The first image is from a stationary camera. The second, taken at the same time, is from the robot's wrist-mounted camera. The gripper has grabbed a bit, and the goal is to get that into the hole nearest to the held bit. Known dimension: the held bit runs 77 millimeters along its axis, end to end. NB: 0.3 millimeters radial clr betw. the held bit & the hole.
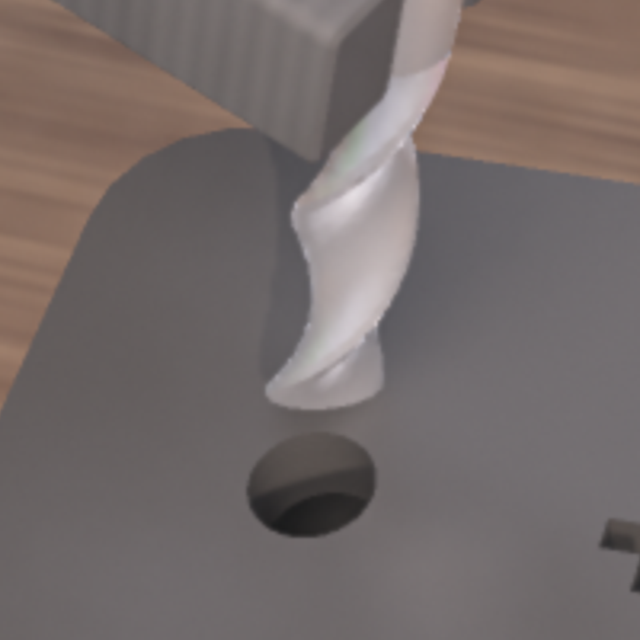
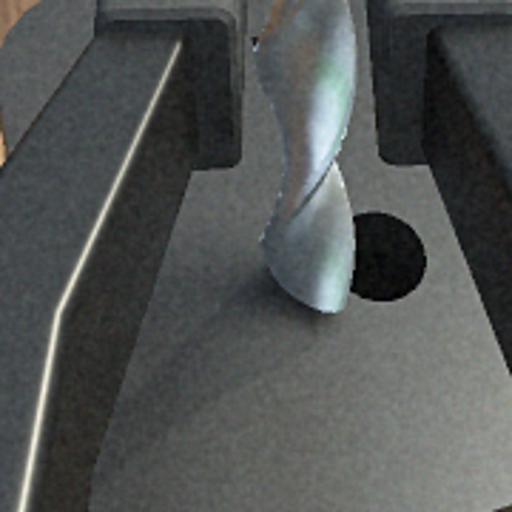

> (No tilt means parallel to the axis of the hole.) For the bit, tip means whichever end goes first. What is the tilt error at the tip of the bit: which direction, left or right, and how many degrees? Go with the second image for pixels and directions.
Right, 9°
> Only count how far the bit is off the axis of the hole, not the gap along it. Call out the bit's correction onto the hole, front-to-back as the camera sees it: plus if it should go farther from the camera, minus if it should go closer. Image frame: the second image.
+5.6 mm
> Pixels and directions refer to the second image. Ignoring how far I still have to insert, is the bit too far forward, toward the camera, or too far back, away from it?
It's too far forward.
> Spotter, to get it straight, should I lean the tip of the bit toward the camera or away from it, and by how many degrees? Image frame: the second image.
Away from the camera, 11°
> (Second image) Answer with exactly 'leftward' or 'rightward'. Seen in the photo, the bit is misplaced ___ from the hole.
leftward
